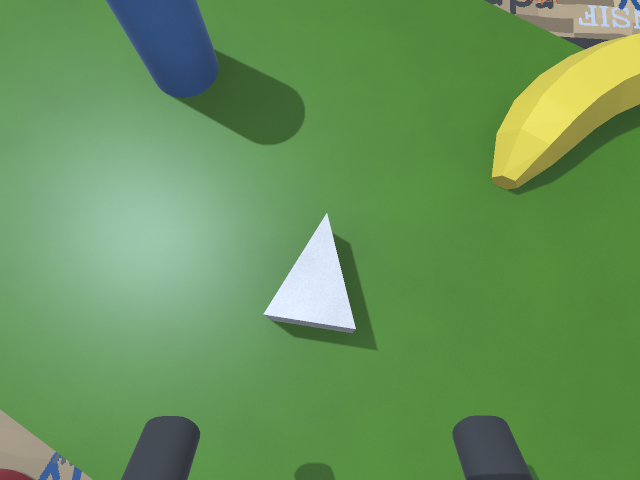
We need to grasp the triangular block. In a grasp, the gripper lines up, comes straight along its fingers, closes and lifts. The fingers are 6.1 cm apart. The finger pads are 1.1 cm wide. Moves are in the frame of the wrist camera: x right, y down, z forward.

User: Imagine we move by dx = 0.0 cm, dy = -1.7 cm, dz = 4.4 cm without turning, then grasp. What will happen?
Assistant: The fingers miss it, and close on air.

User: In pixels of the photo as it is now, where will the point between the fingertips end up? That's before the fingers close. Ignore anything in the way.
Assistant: (324, 327)

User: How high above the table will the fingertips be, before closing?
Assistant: 3.7 cm
